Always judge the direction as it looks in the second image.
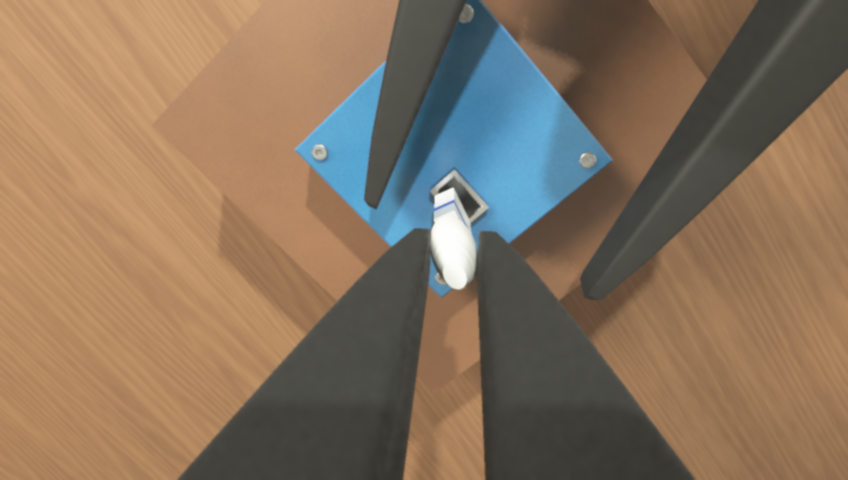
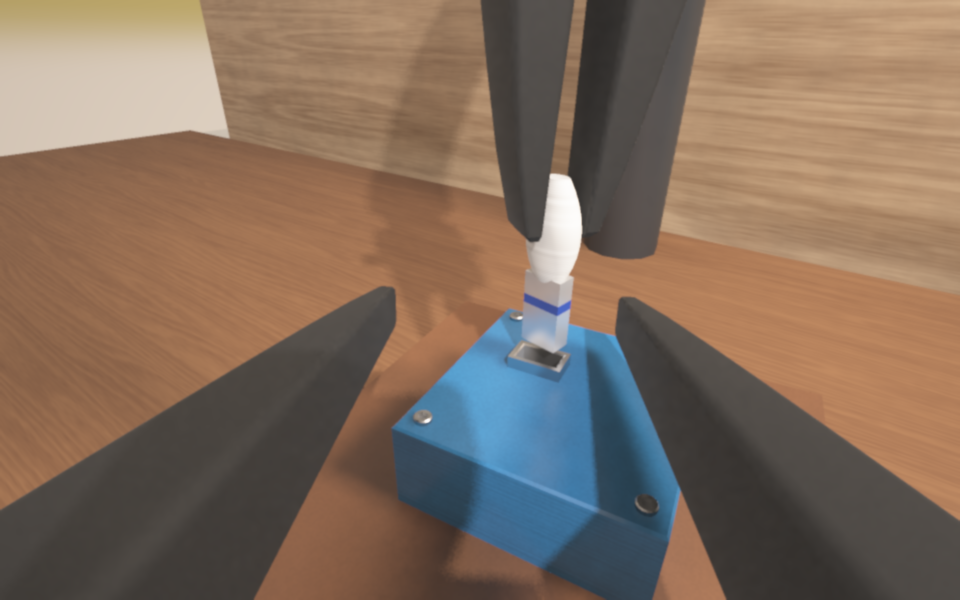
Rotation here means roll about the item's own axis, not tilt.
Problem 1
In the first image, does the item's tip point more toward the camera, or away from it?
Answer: away
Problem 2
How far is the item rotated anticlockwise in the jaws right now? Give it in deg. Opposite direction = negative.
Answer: +27
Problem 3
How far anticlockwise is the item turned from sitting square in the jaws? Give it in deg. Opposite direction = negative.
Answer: +27
